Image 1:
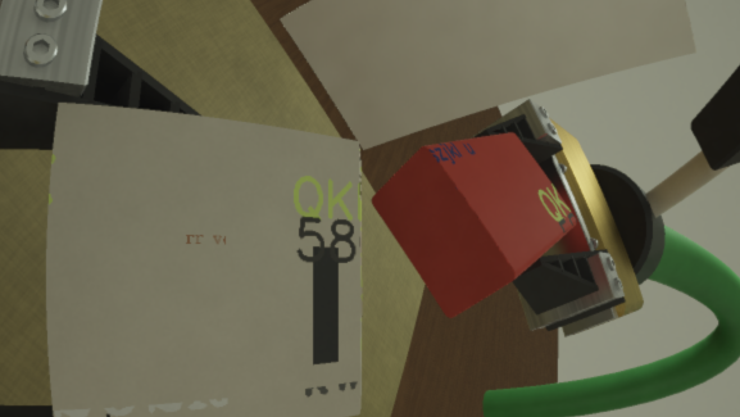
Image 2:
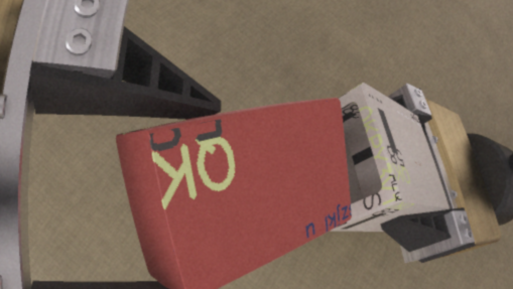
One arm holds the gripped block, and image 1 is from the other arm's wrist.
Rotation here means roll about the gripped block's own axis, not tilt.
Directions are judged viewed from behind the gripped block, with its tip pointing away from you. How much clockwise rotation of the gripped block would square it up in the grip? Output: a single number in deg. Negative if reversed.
-6.6
